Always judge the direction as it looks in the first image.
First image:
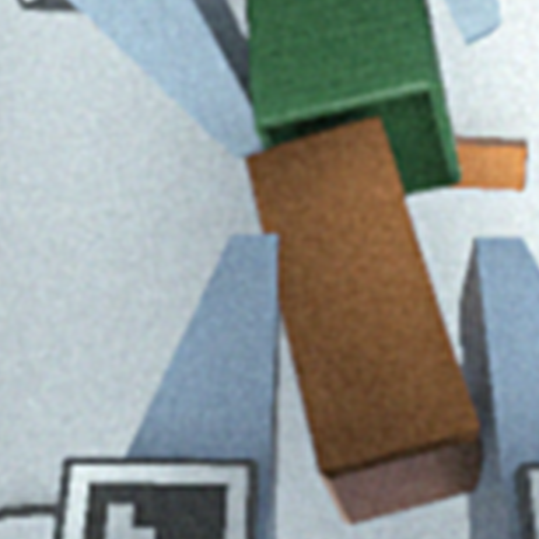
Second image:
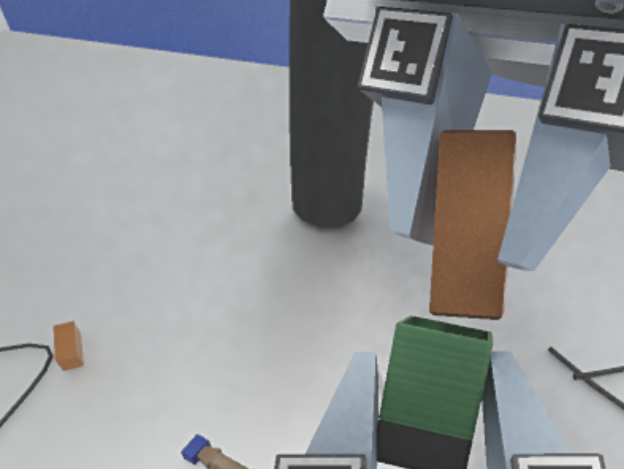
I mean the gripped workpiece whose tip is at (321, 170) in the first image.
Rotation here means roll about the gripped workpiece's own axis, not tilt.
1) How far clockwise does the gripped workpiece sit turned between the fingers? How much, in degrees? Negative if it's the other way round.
-11

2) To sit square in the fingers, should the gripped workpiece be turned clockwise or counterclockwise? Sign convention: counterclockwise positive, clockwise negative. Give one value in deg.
-11
